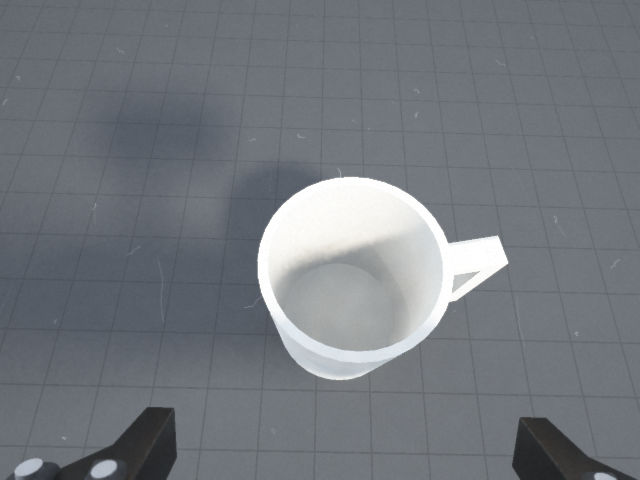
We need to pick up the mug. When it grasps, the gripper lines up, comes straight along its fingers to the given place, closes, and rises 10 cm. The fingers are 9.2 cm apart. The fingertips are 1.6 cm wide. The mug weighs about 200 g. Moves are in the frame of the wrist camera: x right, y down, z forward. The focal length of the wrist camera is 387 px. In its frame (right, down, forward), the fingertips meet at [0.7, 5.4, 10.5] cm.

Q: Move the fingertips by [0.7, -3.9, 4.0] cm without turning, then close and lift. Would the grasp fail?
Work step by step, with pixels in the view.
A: Open fingertips: [233, 274] and [478, 282]
Their height above the table: 8.4 cm
Way in: clear.
The fingers overlap it by 1.7 cm from their tips.
Width at the pads: 6.8 cm
Once gripped, the pads press on it head-on.
Weight: about 200 g
Center of mass: [357, 296]
The pads can hold that.
Answer: No.

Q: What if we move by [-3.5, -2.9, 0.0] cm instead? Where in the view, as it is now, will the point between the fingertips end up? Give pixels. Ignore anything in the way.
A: [216, 330]

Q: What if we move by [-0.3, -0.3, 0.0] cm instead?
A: [336, 428]
